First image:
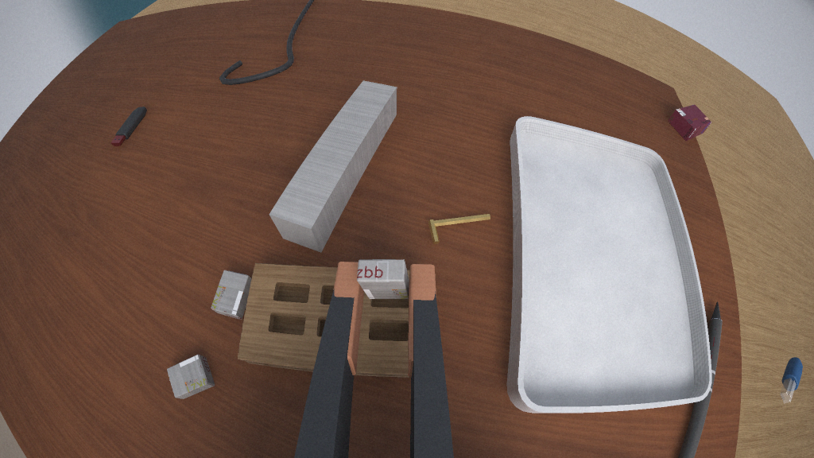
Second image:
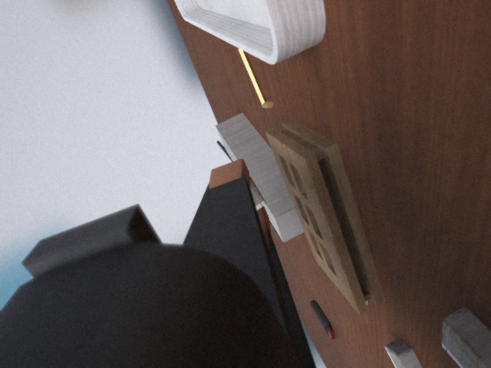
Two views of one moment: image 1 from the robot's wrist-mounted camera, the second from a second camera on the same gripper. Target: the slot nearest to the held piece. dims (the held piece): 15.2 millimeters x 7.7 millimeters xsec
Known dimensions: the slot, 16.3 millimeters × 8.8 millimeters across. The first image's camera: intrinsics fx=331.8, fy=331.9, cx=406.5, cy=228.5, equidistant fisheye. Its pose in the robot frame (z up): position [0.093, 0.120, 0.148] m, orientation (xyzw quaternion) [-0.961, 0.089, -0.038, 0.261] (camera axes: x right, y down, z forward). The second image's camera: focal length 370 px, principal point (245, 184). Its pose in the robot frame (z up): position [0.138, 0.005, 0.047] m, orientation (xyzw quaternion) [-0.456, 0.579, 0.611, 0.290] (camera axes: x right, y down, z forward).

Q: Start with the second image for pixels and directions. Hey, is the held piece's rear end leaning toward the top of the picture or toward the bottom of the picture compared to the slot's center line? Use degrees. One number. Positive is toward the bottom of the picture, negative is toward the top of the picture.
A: +7
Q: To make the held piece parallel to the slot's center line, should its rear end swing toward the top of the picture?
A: Yes
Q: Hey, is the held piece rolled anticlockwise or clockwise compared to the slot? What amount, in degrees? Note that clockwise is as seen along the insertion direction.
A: 0°
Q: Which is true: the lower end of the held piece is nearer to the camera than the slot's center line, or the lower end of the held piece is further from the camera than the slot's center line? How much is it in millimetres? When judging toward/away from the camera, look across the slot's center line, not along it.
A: 1.9 mm nearer
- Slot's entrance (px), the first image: (390, 297)
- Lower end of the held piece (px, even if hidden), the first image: (389, 289)
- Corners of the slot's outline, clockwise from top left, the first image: (371, 287), (409, 288), (409, 308), (370, 306)
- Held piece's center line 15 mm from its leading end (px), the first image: (383, 276)
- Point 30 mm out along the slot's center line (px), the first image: (388, 269)
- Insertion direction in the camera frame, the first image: [-0.03, 0.51, 0.86]
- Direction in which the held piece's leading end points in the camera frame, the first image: [0.08, 0.47, 0.88]
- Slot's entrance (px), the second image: (286, 170)
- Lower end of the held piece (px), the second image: (256, 188)
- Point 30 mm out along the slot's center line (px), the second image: (227, 200)
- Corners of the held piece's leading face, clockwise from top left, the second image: (247, 173), (251, 178), (266, 203), (261, 197)
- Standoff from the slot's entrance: 15.9 mm
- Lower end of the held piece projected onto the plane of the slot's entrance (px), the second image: (288, 172)
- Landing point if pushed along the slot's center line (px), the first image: (390, 302)
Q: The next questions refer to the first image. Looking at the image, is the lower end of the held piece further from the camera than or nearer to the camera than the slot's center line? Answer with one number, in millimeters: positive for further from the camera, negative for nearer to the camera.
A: -2.2
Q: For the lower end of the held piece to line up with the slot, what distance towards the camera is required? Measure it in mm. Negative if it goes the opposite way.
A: -2.2
